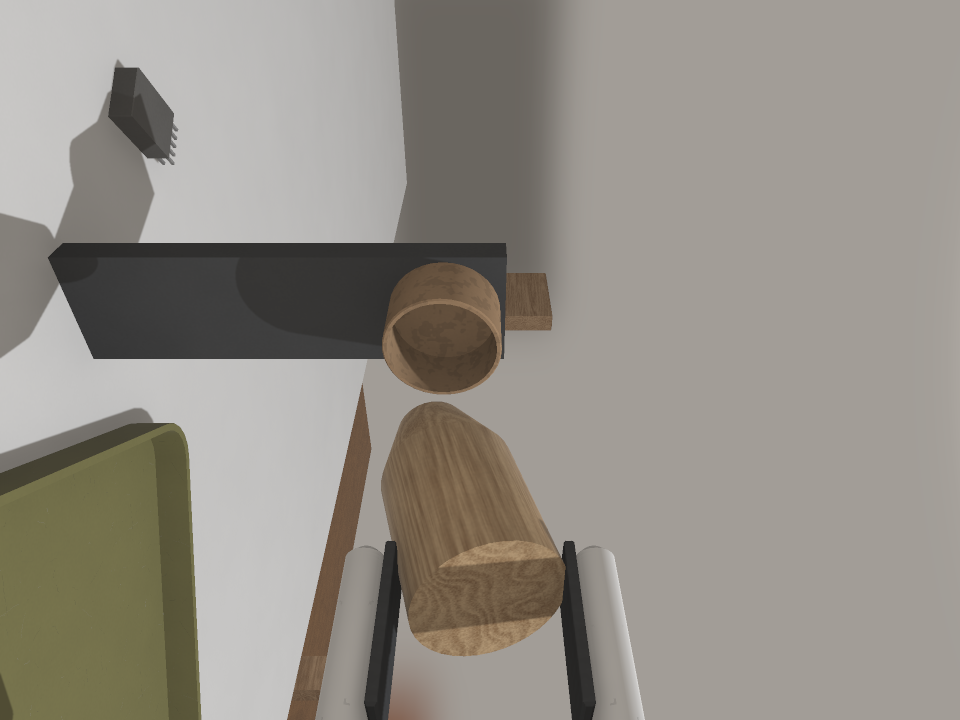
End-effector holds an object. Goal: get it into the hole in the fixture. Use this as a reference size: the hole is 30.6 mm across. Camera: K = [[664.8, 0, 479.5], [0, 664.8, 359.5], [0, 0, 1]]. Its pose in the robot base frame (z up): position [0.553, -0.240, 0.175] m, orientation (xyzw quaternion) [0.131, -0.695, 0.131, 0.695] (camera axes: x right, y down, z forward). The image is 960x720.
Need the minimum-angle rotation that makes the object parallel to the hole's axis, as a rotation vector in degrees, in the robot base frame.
[-13, 8, 6]

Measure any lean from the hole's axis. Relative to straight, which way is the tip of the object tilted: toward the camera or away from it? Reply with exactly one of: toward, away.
away

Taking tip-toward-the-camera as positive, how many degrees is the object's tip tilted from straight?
-8 degrees

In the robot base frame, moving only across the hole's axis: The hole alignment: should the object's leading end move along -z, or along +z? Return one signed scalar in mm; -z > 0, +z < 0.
-1

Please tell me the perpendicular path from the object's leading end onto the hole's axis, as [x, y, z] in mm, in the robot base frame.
[3.1, -1.8, 1.4]

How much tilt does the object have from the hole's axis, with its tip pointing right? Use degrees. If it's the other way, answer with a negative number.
-14

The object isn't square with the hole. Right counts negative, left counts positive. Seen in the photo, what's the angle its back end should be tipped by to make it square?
14°

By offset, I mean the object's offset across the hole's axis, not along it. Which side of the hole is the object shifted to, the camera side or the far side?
The far side, 4 mm.

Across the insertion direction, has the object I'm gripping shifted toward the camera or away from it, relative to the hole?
It has shifted away from the camera.

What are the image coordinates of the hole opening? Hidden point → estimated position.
[441, 350]

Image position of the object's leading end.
[431, 429]

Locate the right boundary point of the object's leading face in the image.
[464, 426]

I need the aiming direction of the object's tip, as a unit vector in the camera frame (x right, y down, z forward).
[-0.26, -0.51, 0.82]

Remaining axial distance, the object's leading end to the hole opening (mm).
28 mm

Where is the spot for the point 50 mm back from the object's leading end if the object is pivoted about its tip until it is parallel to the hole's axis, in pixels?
[416, 615]

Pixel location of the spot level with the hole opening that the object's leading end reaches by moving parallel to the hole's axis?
[437, 360]
